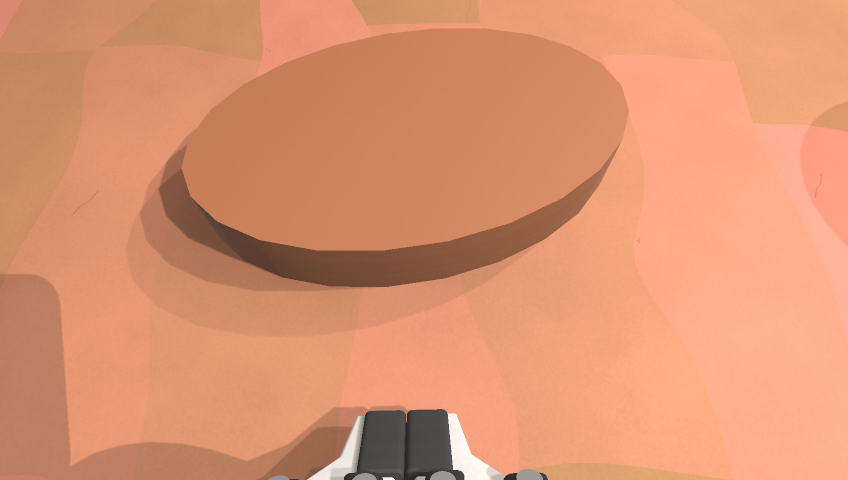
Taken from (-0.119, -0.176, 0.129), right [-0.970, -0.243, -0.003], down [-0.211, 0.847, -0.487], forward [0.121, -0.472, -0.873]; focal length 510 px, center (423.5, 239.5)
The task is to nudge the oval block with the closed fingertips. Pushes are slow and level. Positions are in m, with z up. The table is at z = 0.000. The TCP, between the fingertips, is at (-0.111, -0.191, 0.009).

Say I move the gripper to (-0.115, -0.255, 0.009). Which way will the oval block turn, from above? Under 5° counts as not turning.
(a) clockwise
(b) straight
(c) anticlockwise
c

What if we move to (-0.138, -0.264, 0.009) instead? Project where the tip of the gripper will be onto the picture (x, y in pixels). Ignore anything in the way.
(567, 195)

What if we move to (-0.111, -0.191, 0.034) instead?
(402, 414)

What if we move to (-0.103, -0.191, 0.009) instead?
(372, 425)
